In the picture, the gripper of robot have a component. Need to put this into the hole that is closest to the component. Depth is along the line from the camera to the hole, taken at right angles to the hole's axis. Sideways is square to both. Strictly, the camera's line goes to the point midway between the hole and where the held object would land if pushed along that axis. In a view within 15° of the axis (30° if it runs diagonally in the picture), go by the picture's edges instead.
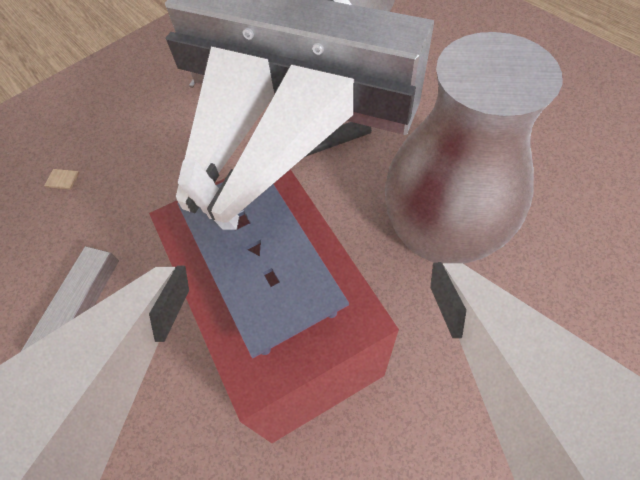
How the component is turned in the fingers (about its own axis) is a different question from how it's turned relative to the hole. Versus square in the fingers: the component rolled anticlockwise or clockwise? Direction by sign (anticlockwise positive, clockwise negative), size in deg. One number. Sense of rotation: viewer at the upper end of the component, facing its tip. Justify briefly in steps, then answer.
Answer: Across its tip, its midline runs from (229, 229) to (232, 216)
Square in the fingers, that would run from (227, 229) to (234, 216)
So it's rolled about 16° anticlockwise
Final answer: 16
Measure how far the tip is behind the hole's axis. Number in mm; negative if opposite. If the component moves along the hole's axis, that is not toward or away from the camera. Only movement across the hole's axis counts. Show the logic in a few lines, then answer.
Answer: Tip at (230, 223), hole at (239, 220)
Gap along the axis ≈ 0.9 mm
Pushed straight in, it lands at (231, 224)
Its miss has a component of 0.7 px toward the viewer
Scale that way ≈ 1.84 px/mm
Offset = 0.7 / 1.84 = 0.4 mm
Final answer: -0.4
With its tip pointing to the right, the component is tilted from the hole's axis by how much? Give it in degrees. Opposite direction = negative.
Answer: 9
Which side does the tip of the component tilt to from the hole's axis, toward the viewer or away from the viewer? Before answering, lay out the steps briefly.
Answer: If it were straight, the component would be seen about 35° from end-on
It's seen about 33° from end-on
Its upper end leans 35 - 33 = 2° toward the viewer, so its tip points away from the viewer
Final answer: away
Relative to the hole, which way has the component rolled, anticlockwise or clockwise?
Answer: clockwise
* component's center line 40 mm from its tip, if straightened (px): (206, 166)
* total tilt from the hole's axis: 10 degrees
